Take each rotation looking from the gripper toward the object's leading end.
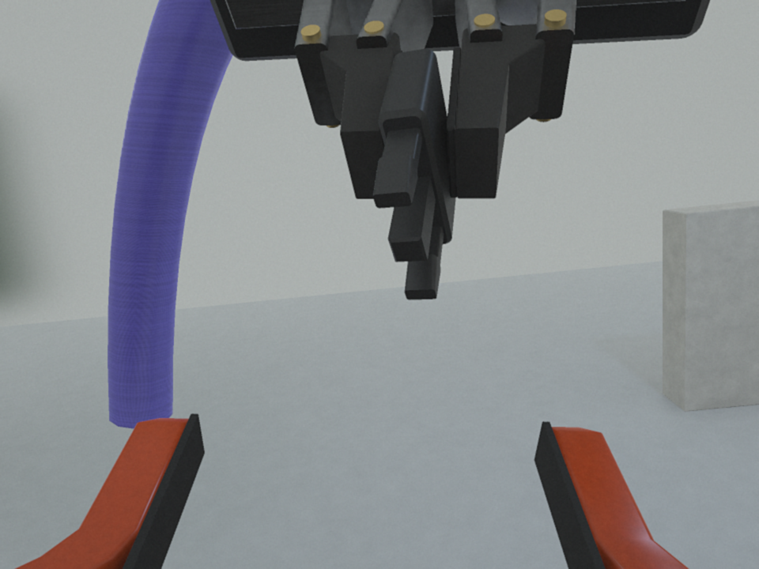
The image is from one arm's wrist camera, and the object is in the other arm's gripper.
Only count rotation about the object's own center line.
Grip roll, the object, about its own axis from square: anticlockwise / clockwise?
clockwise
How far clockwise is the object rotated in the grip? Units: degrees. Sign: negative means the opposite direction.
7
